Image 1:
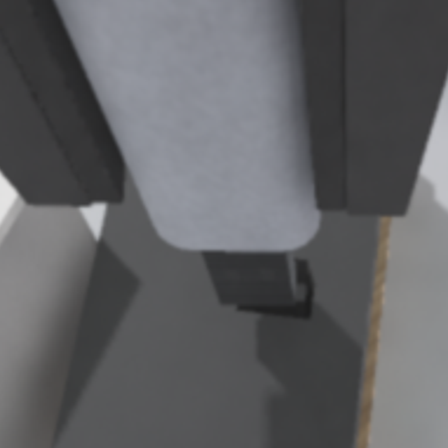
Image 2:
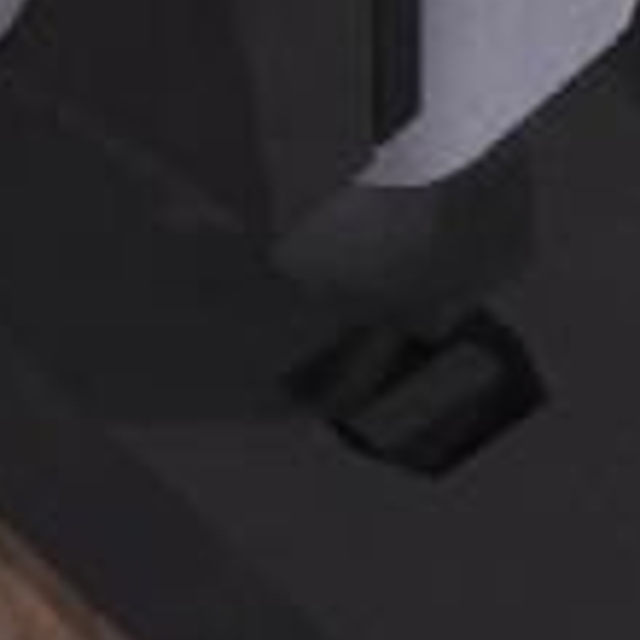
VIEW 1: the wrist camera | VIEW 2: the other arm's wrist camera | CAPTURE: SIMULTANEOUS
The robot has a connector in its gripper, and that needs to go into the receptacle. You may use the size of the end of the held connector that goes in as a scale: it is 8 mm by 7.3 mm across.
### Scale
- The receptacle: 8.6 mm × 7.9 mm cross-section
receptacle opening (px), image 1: (277, 285)
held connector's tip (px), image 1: (258, 277)
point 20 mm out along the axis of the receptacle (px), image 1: (252, 148)
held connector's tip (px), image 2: (412, 257)
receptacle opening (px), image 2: (425, 382)
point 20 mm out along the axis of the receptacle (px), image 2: (423, 13)
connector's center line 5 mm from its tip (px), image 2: (413, 166)
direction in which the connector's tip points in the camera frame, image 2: [0.02, 0.55, 0.84]
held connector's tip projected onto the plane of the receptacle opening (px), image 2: (413, 332)
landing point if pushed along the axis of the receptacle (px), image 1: (264, 300)

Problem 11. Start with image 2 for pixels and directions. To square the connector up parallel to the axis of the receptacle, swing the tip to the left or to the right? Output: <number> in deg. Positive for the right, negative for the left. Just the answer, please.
1

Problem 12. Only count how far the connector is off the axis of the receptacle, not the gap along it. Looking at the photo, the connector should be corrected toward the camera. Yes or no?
Yes

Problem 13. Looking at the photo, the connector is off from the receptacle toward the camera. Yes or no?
No

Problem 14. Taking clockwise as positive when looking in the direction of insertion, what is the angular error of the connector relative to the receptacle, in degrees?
-7°

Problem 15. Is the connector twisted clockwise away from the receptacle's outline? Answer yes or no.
No

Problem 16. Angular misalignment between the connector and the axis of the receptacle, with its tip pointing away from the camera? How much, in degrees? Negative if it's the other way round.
-1

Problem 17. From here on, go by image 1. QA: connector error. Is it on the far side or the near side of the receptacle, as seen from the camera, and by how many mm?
Near side, 1.7 mm

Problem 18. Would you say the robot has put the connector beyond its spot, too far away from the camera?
No

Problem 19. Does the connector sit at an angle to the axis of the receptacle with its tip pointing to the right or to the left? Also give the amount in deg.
right, 1°
